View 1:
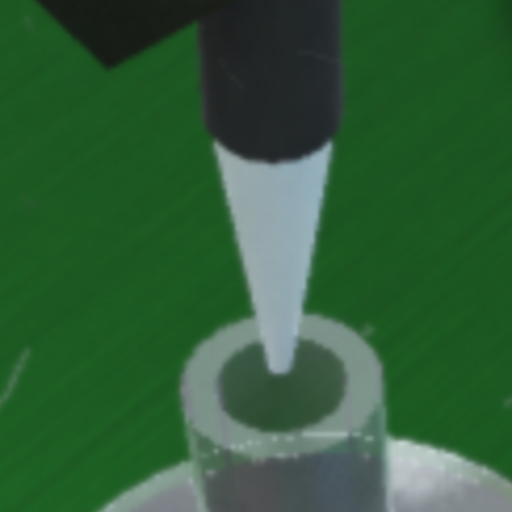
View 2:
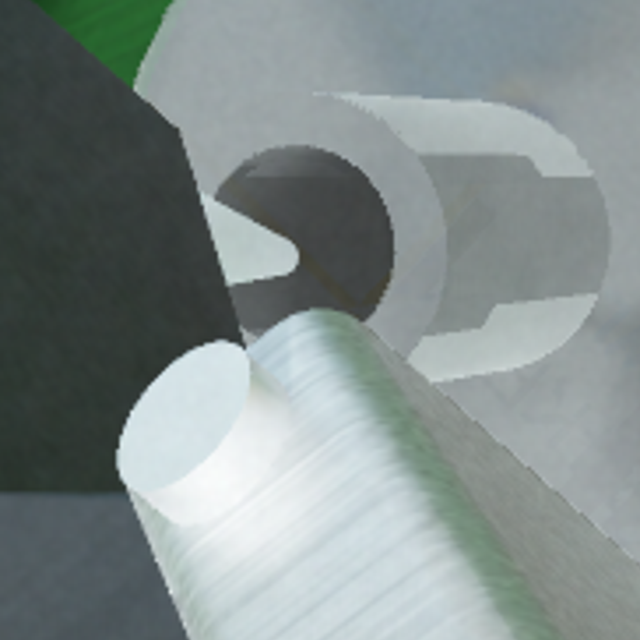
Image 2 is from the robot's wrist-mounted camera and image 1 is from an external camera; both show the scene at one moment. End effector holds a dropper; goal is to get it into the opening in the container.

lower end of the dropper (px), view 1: [280, 365]
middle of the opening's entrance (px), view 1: [282, 384]
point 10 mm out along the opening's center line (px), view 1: [273, 310]
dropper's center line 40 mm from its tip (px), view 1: [271, 66]
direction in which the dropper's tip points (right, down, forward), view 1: [-0.09, 0.60, 0.80]
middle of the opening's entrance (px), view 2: [297, 246]
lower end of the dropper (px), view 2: [281, 257]
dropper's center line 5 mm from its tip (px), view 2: [248, 251]
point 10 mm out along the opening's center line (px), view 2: [234, 250]
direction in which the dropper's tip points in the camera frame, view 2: [0.55, 0.15, 0.82]
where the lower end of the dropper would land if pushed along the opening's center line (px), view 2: [293, 256]
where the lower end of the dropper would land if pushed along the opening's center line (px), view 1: [281, 379]
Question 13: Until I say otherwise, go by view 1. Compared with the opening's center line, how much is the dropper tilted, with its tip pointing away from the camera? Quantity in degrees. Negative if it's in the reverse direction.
4
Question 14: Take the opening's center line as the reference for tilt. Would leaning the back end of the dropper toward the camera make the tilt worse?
Yes
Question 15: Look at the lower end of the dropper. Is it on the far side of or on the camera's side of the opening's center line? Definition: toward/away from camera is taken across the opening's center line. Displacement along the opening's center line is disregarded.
far side
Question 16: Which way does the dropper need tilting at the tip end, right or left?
Right
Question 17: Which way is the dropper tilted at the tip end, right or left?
Left
